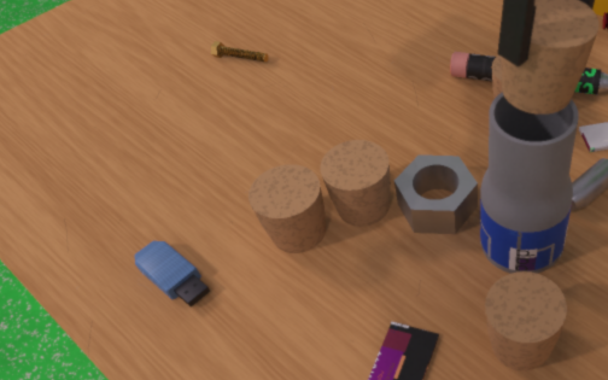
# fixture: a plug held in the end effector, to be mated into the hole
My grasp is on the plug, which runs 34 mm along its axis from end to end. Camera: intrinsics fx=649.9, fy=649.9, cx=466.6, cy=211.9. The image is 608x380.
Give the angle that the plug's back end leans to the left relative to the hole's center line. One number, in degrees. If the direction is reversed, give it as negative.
-5

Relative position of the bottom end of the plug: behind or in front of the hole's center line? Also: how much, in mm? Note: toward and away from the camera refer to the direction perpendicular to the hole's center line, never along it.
1.1 mm behind

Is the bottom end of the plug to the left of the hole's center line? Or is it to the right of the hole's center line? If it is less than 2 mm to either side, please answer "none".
none

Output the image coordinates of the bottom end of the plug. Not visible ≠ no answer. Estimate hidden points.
[536, 90]

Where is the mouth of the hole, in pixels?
[533, 113]

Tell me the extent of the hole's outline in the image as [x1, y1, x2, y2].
[494, 87, 573, 141]

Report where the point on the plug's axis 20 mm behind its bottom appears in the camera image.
[544, 50]

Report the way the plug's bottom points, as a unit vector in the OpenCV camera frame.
[-0.07, 0.63, 0.77]

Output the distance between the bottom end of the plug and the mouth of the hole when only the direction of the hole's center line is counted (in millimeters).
11.8

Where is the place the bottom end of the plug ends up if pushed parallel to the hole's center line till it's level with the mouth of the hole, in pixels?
[534, 111]
